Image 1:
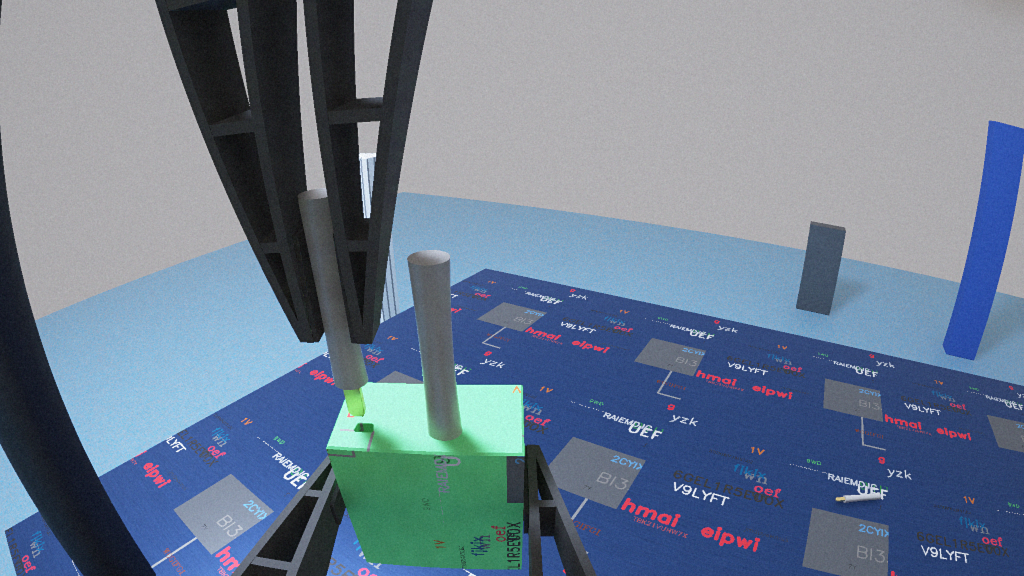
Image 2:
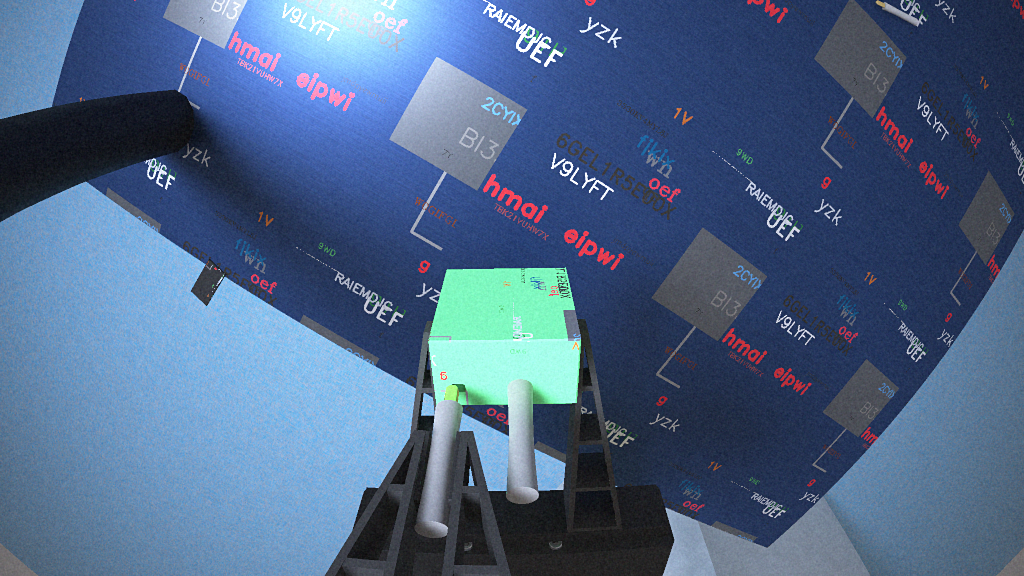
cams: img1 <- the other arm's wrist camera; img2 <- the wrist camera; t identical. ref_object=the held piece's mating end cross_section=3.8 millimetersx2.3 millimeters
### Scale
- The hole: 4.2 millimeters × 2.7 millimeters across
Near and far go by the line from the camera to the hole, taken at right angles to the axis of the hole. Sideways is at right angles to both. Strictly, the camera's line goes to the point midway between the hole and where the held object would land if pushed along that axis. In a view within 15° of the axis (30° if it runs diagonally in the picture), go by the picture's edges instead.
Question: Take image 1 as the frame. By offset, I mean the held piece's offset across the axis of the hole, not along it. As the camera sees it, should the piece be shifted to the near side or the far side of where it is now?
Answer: the near side
